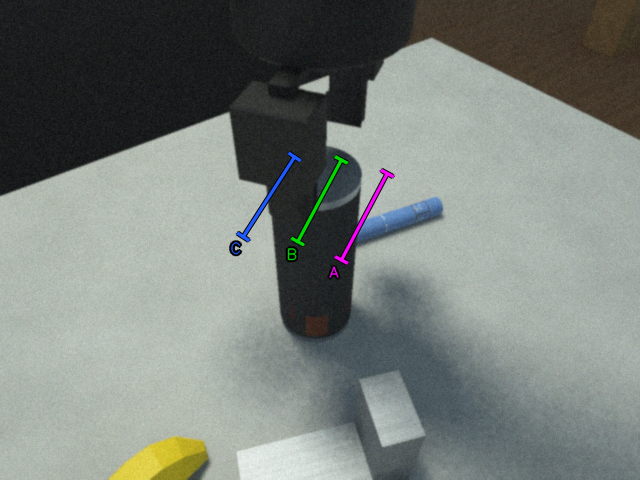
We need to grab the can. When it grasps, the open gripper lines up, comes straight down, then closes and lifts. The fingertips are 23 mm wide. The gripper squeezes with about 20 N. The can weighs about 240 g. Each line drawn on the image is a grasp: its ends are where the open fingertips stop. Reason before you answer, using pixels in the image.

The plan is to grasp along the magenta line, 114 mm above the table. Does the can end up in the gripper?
Open fingertips: (341, 259) and (387, 173)
Way in: clear.
The fingers overlap it by 20 mm from their tips.
They only catch its edge, so the first finger pushes it aside.
Answer: No.
